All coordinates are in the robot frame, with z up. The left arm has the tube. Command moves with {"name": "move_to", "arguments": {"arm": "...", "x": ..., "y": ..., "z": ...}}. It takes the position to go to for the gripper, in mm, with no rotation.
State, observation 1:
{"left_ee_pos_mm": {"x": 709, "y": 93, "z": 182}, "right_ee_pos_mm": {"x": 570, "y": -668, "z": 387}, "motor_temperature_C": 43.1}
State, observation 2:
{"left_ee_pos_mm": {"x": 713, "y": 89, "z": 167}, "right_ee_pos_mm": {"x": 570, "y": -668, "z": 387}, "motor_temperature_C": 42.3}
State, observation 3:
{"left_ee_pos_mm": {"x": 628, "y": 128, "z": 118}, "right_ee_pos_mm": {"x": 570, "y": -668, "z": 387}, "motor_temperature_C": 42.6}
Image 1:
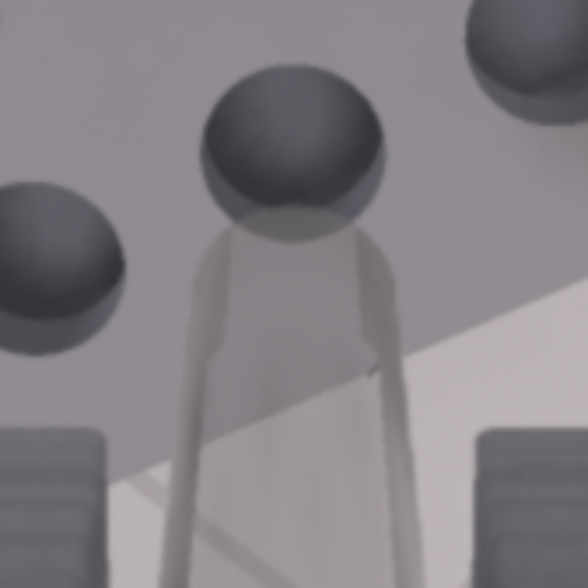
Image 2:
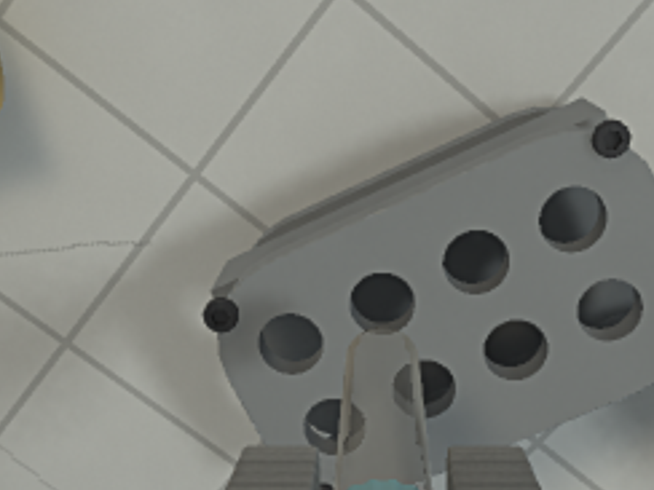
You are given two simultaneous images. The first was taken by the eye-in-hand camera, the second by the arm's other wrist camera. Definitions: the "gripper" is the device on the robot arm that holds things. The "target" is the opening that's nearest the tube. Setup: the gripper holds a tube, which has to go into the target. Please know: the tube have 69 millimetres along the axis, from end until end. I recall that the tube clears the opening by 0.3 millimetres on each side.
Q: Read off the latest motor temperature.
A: 42.6 C
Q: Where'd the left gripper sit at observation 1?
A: {"x": 709, "y": 93, "z": 182}
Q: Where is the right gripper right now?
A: {"x": 570, "y": -668, "z": 387}
